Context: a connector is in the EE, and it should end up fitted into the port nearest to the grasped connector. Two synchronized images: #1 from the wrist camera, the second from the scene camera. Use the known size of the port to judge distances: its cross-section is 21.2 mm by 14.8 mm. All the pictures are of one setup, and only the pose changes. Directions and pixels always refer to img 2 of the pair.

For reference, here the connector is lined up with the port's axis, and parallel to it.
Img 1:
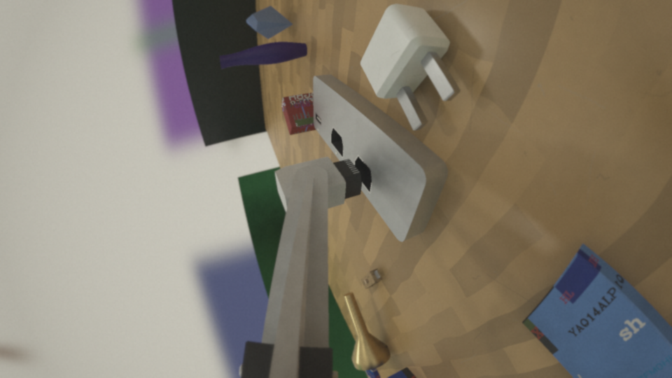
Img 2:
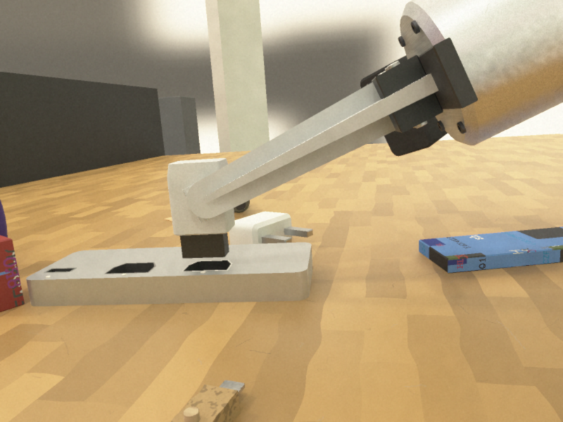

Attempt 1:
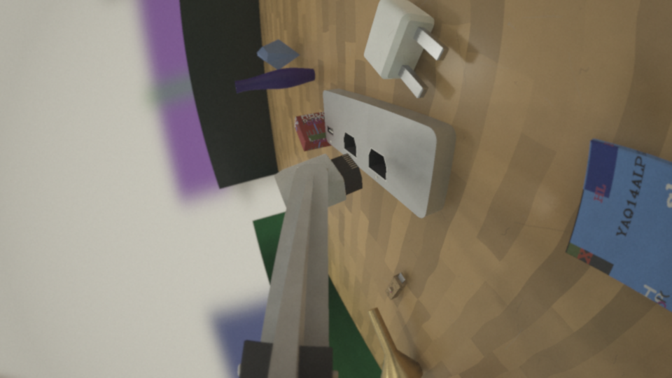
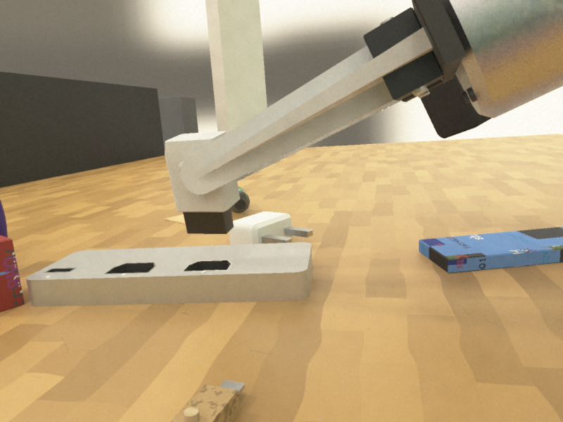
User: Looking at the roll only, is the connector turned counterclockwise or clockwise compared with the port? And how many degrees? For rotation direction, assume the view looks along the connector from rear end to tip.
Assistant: Clockwise, 12°

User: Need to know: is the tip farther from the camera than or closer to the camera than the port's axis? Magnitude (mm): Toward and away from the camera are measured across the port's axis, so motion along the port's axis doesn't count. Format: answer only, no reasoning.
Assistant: Farther, 1 mm

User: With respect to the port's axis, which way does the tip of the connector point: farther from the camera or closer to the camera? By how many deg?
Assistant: Farther, 8°

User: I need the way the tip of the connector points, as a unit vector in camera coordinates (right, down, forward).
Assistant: [0.12, 0.93, 0.34]

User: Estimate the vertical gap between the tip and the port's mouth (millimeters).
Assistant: 18 mm

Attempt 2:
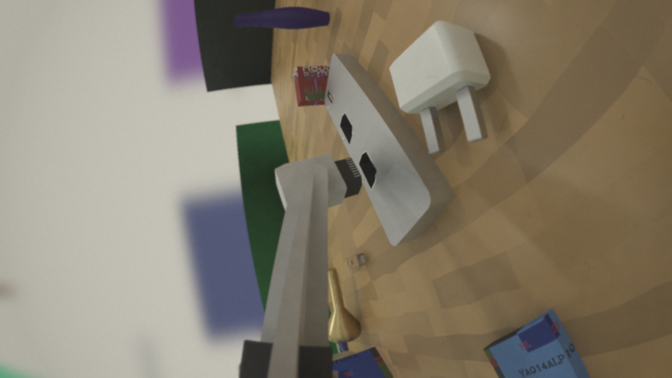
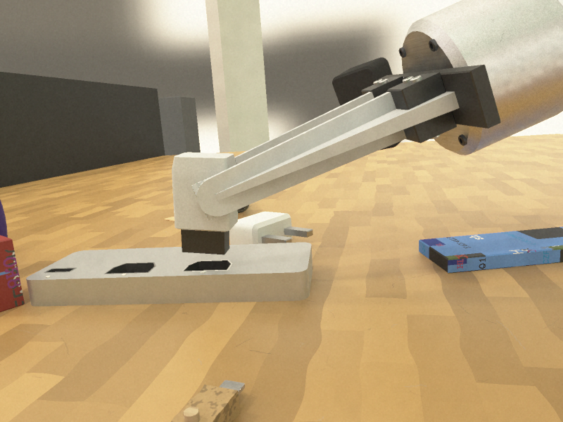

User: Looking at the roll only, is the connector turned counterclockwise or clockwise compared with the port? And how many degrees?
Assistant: Clockwise, 2°

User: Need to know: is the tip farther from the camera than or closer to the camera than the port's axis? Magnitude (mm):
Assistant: Closer, 2 mm

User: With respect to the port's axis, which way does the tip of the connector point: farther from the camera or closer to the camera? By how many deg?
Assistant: Farther, 4°

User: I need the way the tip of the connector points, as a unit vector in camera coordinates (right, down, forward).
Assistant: [-0.01, 0.97, 0.25]

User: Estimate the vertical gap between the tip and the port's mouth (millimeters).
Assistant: 9 mm

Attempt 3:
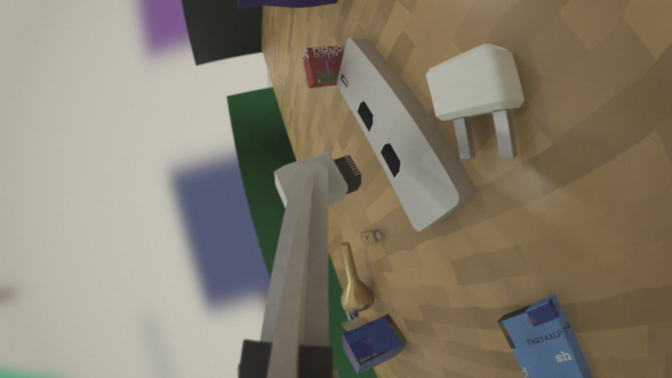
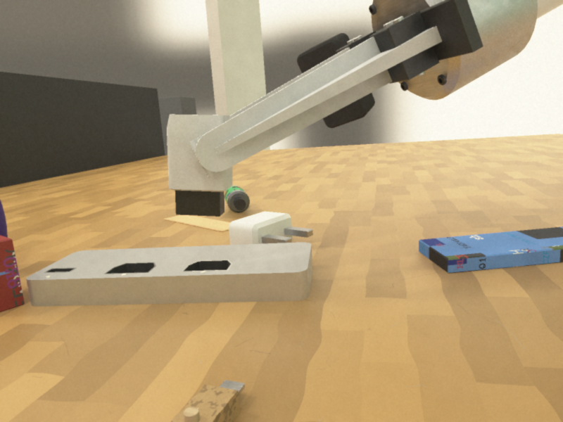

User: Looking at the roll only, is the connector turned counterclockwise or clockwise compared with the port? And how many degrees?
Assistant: 0°

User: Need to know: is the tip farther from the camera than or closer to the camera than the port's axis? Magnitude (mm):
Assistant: Closer, 3 mm

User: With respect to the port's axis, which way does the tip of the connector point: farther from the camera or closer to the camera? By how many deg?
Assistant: Farther, 2°

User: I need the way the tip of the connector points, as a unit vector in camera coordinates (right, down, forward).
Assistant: [-0.02, 0.98, 0.21]

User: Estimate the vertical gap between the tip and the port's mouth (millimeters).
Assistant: 27 mm

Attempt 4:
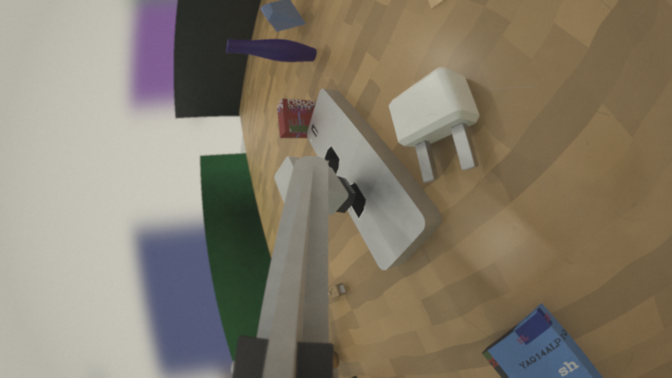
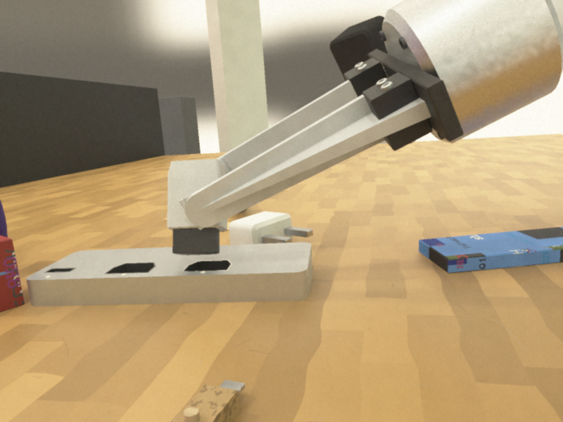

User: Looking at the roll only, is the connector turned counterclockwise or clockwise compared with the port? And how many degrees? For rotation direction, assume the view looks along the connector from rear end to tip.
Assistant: Counterclockwise, 2°

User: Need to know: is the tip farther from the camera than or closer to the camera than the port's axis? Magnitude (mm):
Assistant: Farther, 2 mm

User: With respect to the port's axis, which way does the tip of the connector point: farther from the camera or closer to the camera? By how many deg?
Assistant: Closer, 20°

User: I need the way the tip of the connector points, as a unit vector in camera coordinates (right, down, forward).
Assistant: [0.03, 0.99, -0.17]

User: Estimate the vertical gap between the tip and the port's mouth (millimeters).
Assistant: 6 mm
